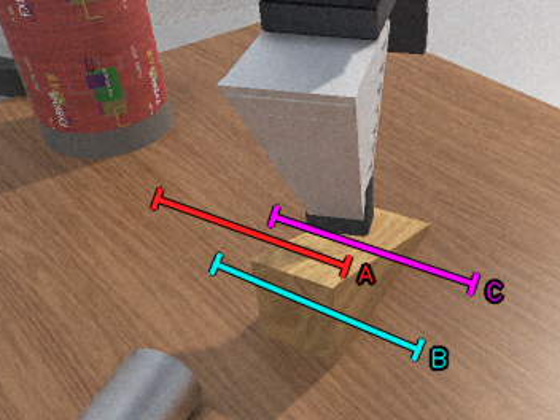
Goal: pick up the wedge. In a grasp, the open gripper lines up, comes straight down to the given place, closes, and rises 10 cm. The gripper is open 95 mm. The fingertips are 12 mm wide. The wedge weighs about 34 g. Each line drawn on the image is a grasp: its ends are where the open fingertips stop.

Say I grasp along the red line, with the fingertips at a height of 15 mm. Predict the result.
A finger hits the wedge on the way in.
